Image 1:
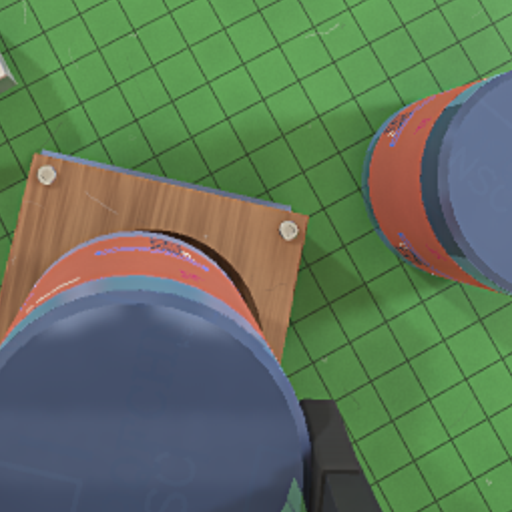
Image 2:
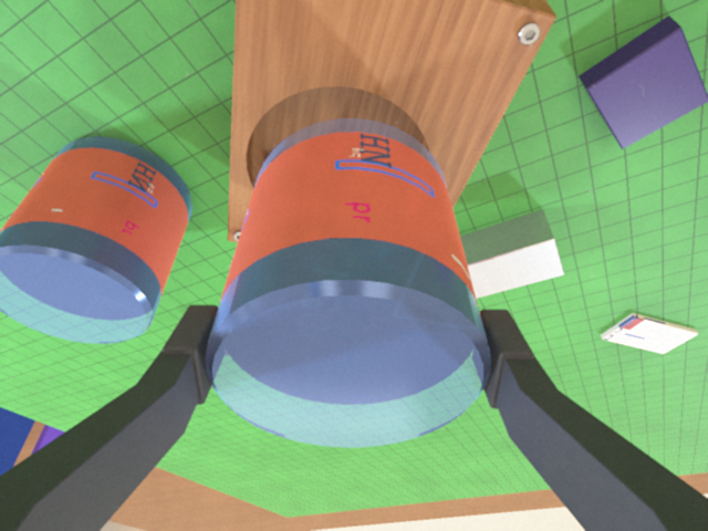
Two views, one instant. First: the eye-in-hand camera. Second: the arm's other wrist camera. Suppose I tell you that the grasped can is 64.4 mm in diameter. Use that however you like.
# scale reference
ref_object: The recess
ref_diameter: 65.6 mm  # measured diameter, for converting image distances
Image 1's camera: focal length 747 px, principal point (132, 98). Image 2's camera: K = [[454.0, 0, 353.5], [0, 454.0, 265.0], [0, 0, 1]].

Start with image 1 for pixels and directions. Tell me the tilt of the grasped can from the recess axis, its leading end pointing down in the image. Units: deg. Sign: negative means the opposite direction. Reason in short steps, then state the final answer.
Leading end at (134, 348)
50 mm back along its center line: (134, 426)
If it were straight, that would be at (136, 399)
The difference has a component of 27.7 px down in the image
At about 5.1 px/mm, that's 27.7 / 5.1 = 5.4 mm
Its rear end leans asin(5.4 / 50) = 6° that way, so its leading end points up in the image
Answer: -6
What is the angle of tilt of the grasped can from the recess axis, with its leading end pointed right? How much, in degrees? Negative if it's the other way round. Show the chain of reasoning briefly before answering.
Leading end at (134, 348)
50 mm back along its center line: (134, 426)
If it were straight, that would be at (136, 399)
The difference has a component of 2.6 px left
At about 4.88 px/mm, that's 2.6 / 4.88 = 0.5 mm
Its rear end leans asin(0.5 / 50) = 1° that way, so its leading end points right
Answer: 1
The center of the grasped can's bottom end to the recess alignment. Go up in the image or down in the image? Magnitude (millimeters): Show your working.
Leading end at (134, 348), recess at (150, 343)
Gap along the axis ≈ 15.6 mm
Pushed straight in, it lands at (134, 337)
Its miss has a component of 5.5 px up in the image
Scale that way ≈ 3.54 px/mm
Offset = 5.5 / 3.54 = 1.6 mm
Answer: 1.6 mm down
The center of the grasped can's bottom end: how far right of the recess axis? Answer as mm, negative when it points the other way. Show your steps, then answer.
Leading end at (134, 348), recess at (150, 343)
Gap along the axis ≈ 15.6 mm
Pushed straight in, it lands at (134, 337)
Its miss has a component of 16.6 px left
Scale that way ≈ 3.42 px/mm
Offset = 16.6 / 3.42 = 4.9 mm
Answer: -4.9
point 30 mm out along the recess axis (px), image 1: (154, 366)
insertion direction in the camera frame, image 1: [-0.01, 0.13, 0.99]
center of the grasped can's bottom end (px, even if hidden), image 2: (351, 205)
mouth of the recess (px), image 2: (338, 173)
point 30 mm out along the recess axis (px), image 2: (334, 232)
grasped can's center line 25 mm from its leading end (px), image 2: (350, 254)
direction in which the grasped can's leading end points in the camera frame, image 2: [0.01, -0.68, 0.73]
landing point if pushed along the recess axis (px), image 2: (352, 176)
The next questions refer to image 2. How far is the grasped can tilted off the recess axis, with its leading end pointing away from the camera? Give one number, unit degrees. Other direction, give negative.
6
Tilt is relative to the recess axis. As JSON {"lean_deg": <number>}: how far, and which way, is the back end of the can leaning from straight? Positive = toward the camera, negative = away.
{"lean_deg": 6}
